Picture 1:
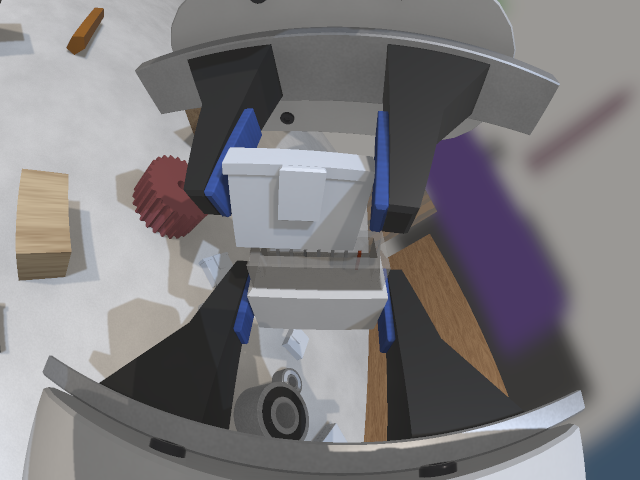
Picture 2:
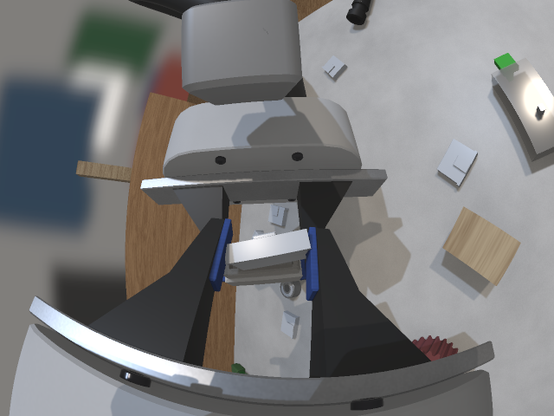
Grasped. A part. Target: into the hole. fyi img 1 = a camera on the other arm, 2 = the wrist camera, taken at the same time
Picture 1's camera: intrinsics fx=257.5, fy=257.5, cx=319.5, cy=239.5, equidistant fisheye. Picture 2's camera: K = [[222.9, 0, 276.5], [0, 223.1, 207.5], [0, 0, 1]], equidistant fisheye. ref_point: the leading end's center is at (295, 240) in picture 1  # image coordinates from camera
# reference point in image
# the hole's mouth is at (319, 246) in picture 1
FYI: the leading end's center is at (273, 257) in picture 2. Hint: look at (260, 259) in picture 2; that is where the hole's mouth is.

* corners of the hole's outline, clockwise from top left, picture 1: (264, 235), (373, 237), (377, 257), (259, 255)
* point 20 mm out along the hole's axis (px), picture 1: (322, 162)
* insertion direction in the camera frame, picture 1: [-0.03, 0.70, 0.72]
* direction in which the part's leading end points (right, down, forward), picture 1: [-0.12, 0.71, 0.69]
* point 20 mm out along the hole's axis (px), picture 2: (255, 245)
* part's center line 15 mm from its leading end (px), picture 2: (267, 249)
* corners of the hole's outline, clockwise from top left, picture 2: (228, 253), (291, 248), (293, 263), (229, 268)
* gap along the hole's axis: 1 mm
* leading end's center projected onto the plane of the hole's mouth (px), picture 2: (273, 258)
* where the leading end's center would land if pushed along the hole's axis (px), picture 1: (295, 244)
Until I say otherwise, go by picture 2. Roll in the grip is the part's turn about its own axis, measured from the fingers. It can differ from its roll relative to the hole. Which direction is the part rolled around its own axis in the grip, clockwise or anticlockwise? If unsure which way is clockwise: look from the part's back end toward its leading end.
anticlockwise
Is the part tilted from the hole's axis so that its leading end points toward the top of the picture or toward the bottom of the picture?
up
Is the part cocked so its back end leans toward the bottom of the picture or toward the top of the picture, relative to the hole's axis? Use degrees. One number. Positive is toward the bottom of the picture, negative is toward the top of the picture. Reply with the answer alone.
2
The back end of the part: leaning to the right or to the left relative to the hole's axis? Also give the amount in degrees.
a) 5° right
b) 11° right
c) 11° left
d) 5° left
d
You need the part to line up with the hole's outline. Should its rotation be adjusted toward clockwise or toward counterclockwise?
It should be adjusted toward clockwise.
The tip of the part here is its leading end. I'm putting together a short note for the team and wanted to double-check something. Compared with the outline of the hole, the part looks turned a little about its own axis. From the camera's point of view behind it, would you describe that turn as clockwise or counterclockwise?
Counterclockwise
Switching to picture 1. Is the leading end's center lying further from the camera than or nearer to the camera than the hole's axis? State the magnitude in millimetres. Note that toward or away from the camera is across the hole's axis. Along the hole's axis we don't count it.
0 mm
